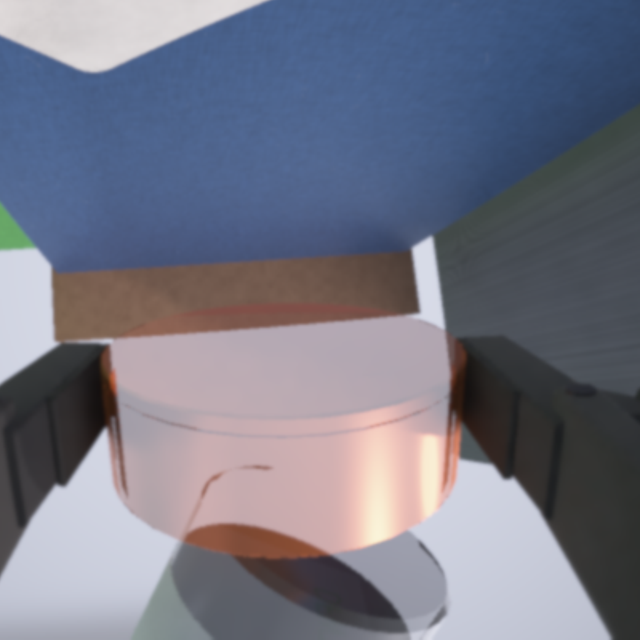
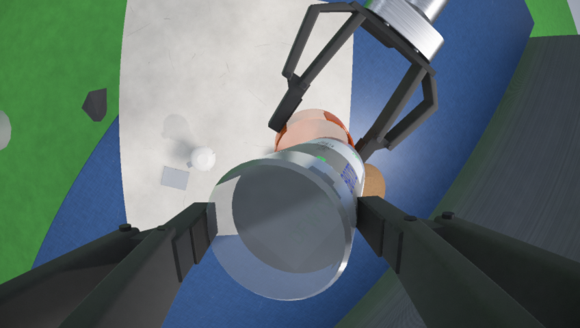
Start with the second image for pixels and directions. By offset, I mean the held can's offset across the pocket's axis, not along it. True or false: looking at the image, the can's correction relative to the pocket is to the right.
False
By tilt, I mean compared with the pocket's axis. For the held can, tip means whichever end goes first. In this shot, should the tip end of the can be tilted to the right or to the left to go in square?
It should be tilted to the left.
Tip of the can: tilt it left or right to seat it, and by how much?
Left by 13°
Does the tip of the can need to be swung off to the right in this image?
No.
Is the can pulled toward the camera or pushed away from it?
pushed
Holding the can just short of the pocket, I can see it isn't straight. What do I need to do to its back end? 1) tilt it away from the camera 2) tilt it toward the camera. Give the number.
1
